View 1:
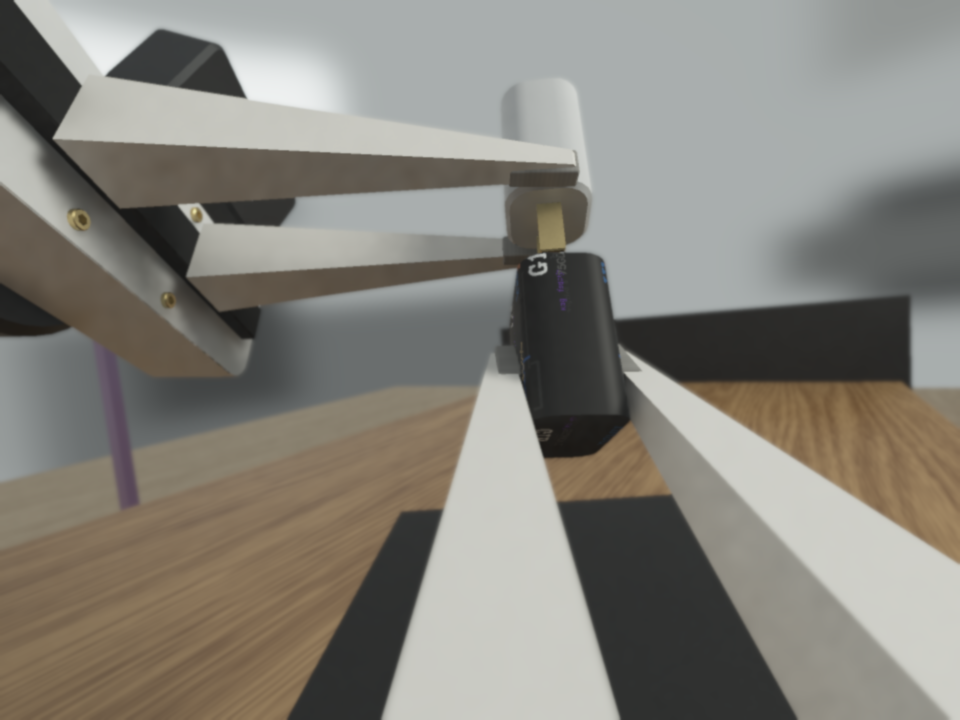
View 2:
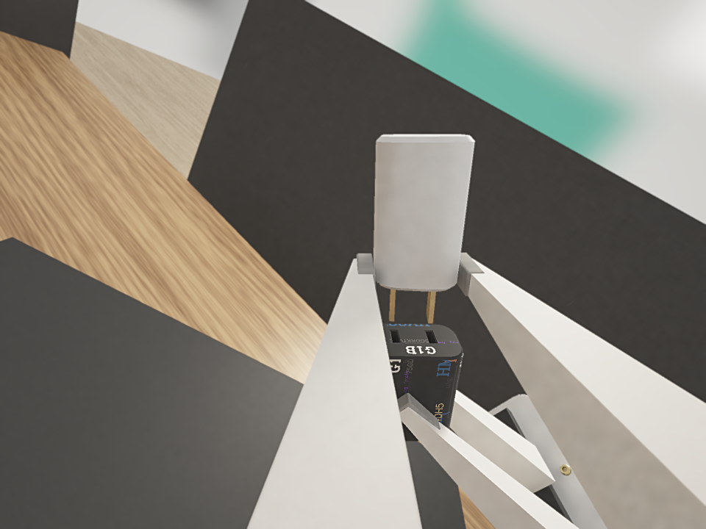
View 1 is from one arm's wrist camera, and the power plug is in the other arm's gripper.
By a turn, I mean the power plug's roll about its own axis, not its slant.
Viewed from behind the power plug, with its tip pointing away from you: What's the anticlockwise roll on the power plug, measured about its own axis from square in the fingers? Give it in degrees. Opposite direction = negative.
-7

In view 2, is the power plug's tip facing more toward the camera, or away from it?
away
